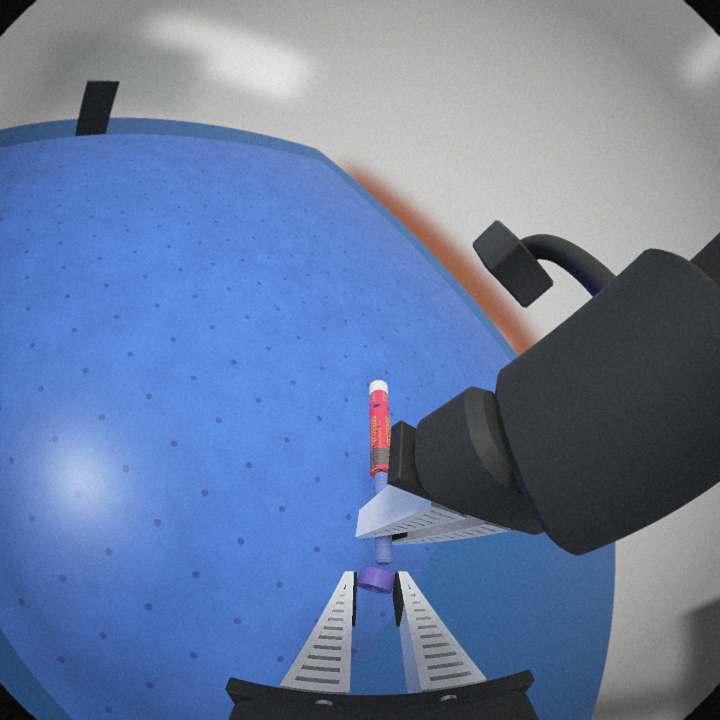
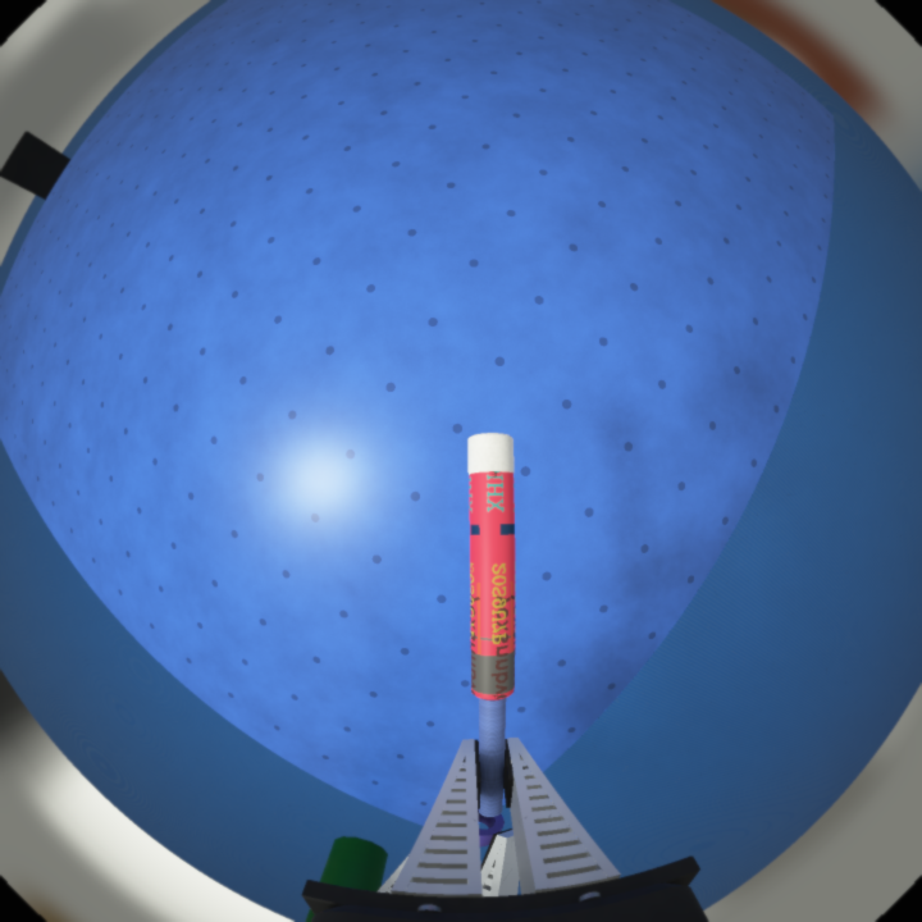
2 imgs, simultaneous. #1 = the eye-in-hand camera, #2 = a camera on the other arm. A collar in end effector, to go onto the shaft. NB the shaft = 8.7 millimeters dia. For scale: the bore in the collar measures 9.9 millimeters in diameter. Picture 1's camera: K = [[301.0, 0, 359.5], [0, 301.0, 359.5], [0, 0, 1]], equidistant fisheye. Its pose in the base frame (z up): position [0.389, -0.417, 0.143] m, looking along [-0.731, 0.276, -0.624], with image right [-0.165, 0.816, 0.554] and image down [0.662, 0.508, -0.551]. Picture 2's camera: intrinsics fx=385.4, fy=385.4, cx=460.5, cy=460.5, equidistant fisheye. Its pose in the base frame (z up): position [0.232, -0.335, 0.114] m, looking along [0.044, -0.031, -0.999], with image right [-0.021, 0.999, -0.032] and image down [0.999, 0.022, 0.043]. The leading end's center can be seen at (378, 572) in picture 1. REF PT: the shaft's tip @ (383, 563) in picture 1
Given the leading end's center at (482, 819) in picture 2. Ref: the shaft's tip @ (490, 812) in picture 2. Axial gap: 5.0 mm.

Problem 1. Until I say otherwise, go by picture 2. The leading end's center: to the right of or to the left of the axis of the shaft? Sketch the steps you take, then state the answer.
Leading end at (482, 819), shaft at (490, 812)
Gap along the axis ≈ 5.0 mm
Pushed straight on, it lands at (482, 811)
Its miss has a component of 7.8 px left
Scale that way ≈ 2.73 px/mm
Offset = 7.8 / 2.73 = 2.9 mm
Final answer: left
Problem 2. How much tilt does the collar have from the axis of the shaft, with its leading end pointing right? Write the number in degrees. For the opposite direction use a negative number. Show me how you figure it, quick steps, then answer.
Leading end at (482, 819)
10 mm back along its center line: (476, 832)
If it were straight, that would be at (482, 835)
The difference has a component of 5.8 px left
At about 2.6 px/mm, that's 5.8 / 2.6 = 2.2 mm
Its rear end leans asin(2.2 / 10) = 13° that way, so its leading end points right
Final answer: 13
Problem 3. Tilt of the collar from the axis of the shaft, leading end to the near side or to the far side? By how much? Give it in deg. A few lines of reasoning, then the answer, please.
Leading end at (482, 819)
10 mm back along its center line: (476, 832)
If it were straight, that would be at (482, 835)
The difference has a component of 2.8 px to the far side
At about 1.61 px/mm, that's 2.8 / 1.61 = 1.7 mm
Its rear end leans asin(1.7 / 10) = 10° that way, so its leading end points to the near side
Final answer: 10 deg to the near side
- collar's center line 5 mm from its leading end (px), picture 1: (375, 581)
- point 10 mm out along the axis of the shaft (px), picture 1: (384, 582)
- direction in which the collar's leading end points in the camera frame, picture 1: [0.30, -0.55, 0.78]
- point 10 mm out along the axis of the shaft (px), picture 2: (489, 828)
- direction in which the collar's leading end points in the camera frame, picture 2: [0.20, -0.98, -0.04]
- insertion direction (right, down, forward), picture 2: [-0.01, -0.99, 0.16]
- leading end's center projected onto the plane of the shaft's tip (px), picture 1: (378, 563)
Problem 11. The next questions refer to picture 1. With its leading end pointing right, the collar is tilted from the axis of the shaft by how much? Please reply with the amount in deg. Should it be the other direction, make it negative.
16
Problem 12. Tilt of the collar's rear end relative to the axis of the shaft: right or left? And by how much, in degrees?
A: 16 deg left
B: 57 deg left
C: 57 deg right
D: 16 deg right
A
